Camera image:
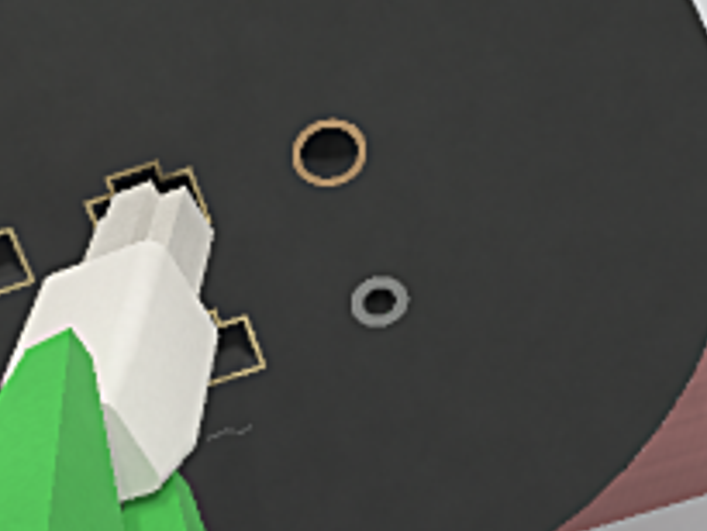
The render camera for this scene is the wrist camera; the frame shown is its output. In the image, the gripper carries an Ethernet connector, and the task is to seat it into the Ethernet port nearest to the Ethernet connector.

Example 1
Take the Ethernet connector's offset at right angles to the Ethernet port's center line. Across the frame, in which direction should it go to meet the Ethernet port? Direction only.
left
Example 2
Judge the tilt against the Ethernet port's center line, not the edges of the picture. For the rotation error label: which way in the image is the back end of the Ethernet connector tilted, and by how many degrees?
Left, 15°
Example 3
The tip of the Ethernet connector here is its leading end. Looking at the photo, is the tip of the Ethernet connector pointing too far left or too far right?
It's pointing too far right.
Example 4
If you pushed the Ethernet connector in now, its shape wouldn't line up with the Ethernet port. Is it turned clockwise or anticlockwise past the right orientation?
It's turned anticlockwise past it.
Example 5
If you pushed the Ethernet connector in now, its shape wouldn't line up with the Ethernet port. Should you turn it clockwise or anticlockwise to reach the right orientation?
Turn it clockwise.
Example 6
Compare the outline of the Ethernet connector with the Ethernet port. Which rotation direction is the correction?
Clockwise
